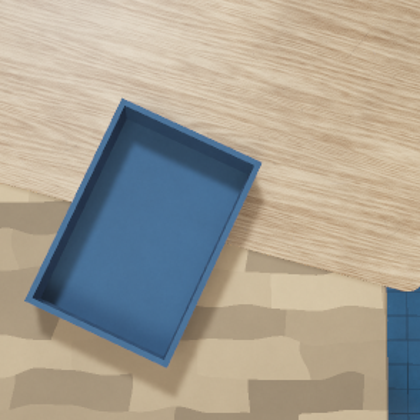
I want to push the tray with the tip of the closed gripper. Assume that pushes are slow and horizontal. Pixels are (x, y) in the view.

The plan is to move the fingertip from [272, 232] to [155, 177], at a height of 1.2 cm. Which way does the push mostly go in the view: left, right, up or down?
left

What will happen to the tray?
It slides, and turns counterclockwise by about 35° (seen from above).
